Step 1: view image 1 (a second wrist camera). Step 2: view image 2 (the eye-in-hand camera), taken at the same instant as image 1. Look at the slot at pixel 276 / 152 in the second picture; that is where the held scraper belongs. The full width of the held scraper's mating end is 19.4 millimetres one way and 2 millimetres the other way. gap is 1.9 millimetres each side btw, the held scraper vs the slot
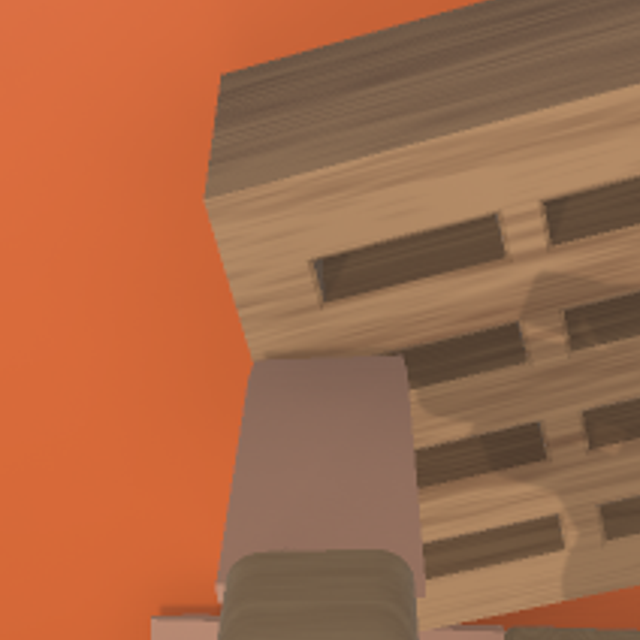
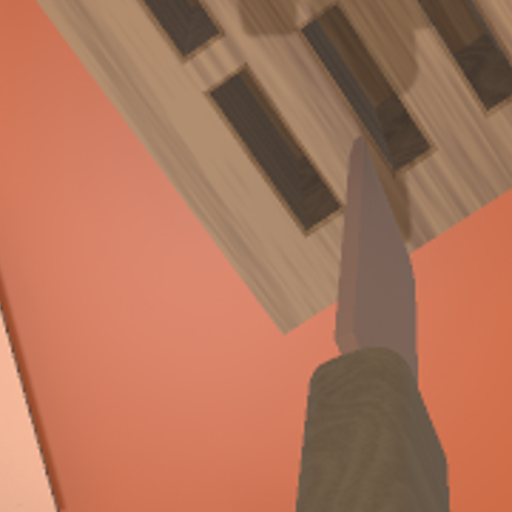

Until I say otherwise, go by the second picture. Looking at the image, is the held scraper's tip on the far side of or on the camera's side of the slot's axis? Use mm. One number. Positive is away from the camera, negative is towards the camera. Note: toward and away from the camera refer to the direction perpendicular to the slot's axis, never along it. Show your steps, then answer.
The second picture: tip at (383, 199), slot at (276, 152)
The first picture: tip at (328, 361), slot at (409, 261)
Let g be the gap along the axis, d the offset away from the second picture's camera, and s the offset to the right in the second picture
s ≈ 13.1 mm
In the second picture it looks 7.3 mm out along the axis: 0.26 g + 0.96 d - 0.11 s = 7.3
In the first picture it looks 10.6 mm out along the axis: 0.38 g - 0.3 d + 0.88 s = 10.6
Solving: g = 3.9 mm, d = 8.0 mm
So: 8.0
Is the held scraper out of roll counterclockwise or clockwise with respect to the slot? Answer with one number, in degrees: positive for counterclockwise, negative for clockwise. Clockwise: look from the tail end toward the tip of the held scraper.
-12
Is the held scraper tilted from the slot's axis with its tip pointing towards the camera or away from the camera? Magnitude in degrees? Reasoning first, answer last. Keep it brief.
If it were straight, the held scraper would be seen about 17° from end-on
It's seen about 20° from end-on
Its tail end leans 20 - 17 = 3° away from the camera, so its tip points towards the camera
So: towards, 3 deg
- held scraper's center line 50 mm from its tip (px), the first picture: (322, 530)
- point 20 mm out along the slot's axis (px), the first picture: (419, 328)
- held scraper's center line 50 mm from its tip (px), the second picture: (380, 361)
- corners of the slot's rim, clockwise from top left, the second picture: (208, 93), (244, 68), (341, 208), (306, 232)
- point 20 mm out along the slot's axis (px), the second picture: (279, 194)
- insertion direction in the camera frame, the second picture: [-0.03, -0.43, 0.90]
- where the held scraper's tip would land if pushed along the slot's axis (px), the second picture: (381, 191)
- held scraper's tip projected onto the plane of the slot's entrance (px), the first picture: (328, 348)
